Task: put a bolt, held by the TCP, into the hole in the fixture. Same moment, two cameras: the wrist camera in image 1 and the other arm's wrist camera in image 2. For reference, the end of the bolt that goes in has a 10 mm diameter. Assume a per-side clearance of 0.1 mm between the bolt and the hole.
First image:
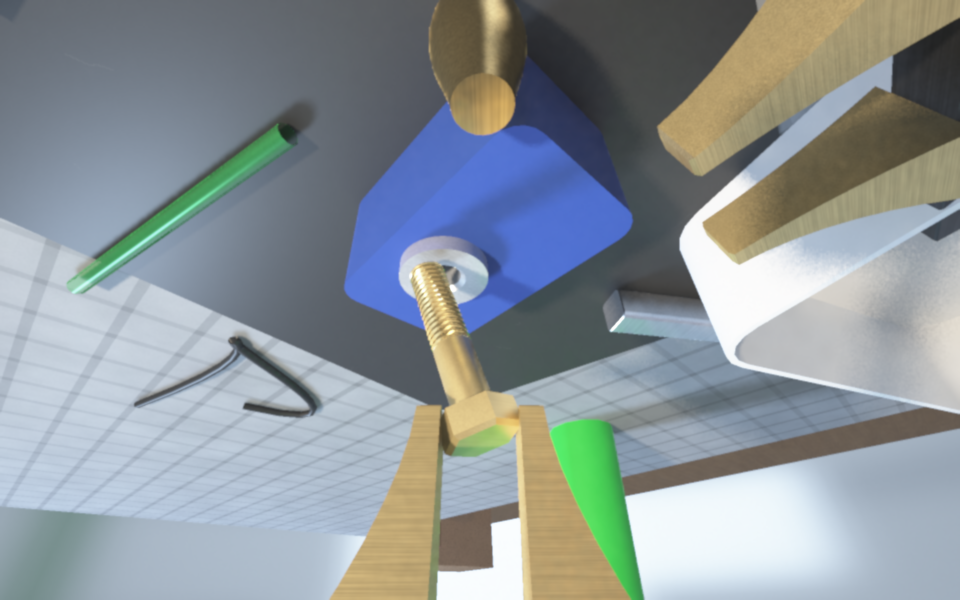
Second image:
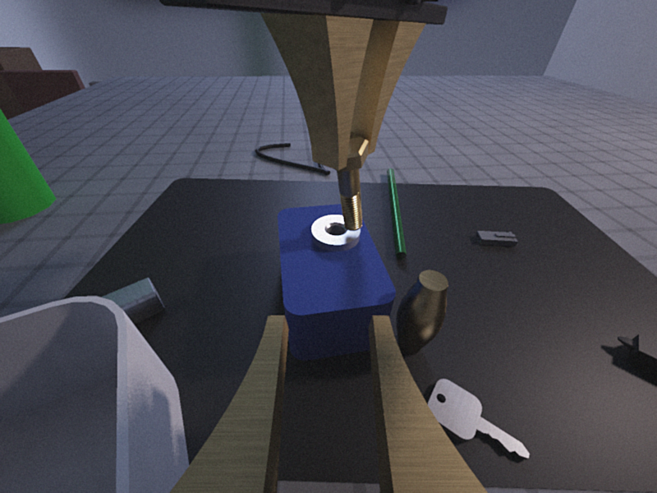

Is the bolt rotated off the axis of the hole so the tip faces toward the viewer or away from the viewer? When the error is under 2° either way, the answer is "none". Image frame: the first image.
away
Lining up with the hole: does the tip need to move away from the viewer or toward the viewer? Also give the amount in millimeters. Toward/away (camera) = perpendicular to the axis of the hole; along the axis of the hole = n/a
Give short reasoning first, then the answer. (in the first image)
The first image: tip at [426, 273], hole at [443, 279]
The second image: tip at [353, 224], hole at [336, 228]
Let g be the gap along the axis, d the offset away from the first image's camera, and s the offset to the right in the first image
s ≈ -5.0 mm
In the first image it looks -1.6 mm out along the axis: 0.78 g + 0.63 d + 0.02 s = -1.6
In the second image it looks 9.0 mm across the axis (right is positive): -0.76 d - 0.65 s = 9.0
Solving: g = 4.2 mm, d = -7.6 mm
Final answer: away, 7.6 mm
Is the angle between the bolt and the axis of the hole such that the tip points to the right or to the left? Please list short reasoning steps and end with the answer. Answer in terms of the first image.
Tip at [426, 273]
30 mm back along its center line: [458, 363]
If it were straight, that would be at [422, 371]
The difference has a component of 35.5 px to the right
At about 4.26 px/mm, that's 35.5 / 4.26 = 8.3 mm
Its tail end leans asin(8.3 / 30) = 16° that way, so its tip points to the left
Final answer: left
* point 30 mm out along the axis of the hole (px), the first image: [442, 370]
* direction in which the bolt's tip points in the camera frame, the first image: [-0.32, -0.74, 0.59]
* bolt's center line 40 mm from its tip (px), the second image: [347, 163]
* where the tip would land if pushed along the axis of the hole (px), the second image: [352, 230]
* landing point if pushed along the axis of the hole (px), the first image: [427, 261]
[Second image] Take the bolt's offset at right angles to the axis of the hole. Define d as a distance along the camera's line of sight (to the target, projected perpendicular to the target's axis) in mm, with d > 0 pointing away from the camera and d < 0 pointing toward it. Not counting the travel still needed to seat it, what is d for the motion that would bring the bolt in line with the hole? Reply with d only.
0.8
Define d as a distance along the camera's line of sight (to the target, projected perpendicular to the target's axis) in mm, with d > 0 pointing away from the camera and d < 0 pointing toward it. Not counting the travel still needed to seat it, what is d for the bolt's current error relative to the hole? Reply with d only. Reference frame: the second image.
-0.8
